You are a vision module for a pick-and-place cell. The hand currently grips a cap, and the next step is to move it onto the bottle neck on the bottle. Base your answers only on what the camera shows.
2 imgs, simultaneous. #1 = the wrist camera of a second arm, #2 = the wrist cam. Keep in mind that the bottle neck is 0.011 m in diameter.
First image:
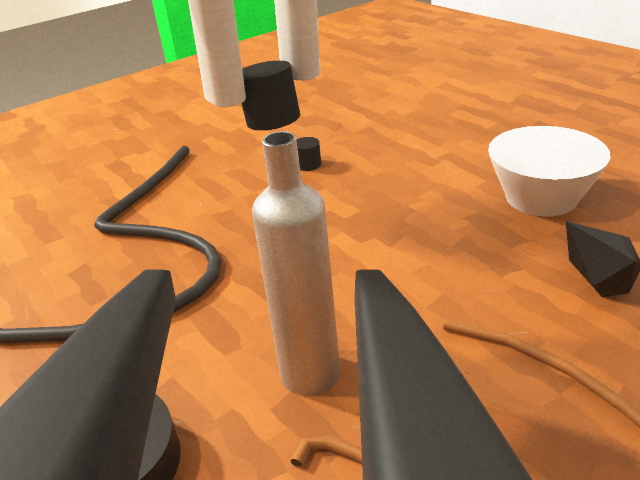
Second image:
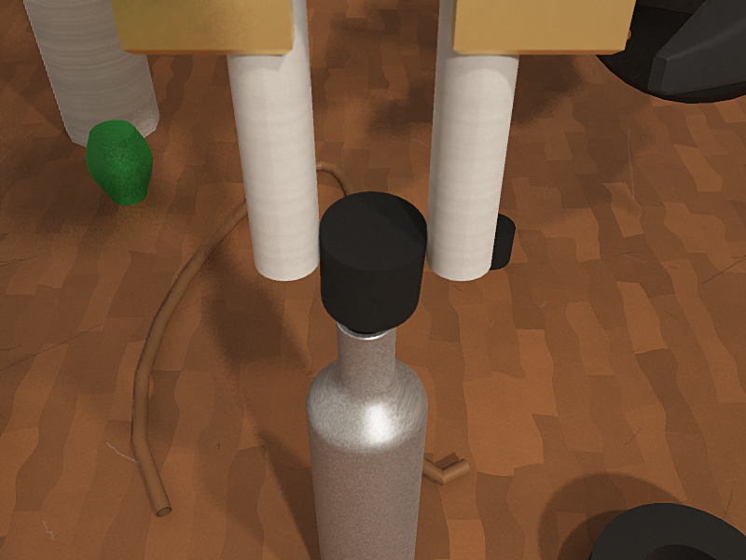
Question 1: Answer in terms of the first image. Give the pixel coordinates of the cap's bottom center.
[273, 120]
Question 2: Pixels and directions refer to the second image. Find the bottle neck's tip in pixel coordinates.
[366, 315]
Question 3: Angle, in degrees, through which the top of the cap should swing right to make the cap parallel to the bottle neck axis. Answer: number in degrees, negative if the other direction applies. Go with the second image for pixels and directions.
-2
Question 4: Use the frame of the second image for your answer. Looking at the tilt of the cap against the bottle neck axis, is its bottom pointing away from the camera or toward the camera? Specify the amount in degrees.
away, 6°
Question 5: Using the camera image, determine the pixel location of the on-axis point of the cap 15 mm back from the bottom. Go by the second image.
[373, 234]
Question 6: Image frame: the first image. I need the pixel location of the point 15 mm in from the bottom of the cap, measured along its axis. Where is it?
[263, 73]
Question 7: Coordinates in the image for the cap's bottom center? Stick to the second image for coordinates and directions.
[370, 293]
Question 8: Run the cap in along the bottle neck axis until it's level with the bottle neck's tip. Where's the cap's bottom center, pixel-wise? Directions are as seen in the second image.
[370, 318]
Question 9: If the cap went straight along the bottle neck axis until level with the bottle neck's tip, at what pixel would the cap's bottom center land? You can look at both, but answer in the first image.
[276, 138]
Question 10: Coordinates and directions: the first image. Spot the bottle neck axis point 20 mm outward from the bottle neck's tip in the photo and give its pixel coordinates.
[270, 77]
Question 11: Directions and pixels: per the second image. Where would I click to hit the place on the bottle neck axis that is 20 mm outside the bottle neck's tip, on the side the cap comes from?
[365, 231]
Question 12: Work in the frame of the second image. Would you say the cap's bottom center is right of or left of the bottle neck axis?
right
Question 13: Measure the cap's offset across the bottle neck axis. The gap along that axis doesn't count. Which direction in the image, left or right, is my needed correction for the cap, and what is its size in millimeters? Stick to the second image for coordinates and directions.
Left, 0.7 mm
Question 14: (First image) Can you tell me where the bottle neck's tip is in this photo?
[279, 138]
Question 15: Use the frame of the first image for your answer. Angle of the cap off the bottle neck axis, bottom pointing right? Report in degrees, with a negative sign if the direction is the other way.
5
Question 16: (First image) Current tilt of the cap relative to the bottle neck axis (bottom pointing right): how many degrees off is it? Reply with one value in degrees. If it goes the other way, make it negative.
5
